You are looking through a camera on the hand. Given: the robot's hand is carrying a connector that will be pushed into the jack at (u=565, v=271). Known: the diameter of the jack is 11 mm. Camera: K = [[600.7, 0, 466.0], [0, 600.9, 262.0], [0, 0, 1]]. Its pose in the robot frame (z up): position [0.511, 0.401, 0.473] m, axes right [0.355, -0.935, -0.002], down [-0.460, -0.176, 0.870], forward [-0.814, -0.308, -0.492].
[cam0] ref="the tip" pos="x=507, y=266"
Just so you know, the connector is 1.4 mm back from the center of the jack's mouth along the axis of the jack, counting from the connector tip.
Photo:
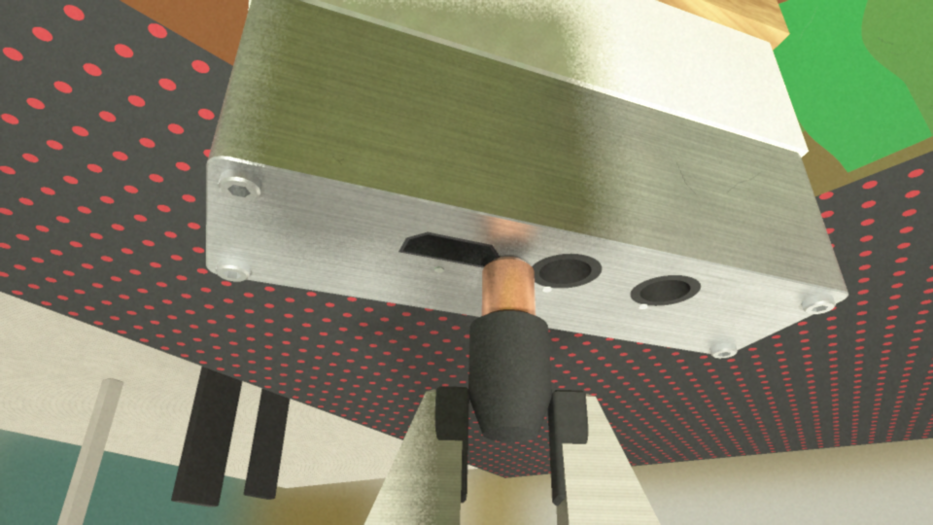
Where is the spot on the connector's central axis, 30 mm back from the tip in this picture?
x=510, y=411
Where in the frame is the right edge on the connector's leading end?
x=525, y=265
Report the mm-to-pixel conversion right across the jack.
4.8
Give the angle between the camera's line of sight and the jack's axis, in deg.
62 deg
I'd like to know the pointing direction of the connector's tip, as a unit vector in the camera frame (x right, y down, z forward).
[0.02, -0.85, 0.52]
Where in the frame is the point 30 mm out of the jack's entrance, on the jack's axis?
x=577, y=412
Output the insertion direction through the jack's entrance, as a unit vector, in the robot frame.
[0.00, 0.00, -1.00]
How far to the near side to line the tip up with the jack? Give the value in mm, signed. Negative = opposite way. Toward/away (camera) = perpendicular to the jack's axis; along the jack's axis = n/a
-7
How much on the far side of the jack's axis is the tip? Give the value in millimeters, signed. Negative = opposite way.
-7
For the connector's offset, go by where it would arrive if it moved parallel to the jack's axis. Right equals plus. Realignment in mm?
12 mm
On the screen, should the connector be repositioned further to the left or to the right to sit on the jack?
It should be repositioned further to the right.
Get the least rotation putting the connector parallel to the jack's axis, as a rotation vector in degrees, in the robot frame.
[2, -1, 0]
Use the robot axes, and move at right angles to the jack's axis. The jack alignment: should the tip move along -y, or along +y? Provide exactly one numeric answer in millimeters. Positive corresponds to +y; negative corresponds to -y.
-13
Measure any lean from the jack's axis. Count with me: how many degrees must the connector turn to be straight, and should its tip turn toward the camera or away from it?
2 degrees, toward the camera.
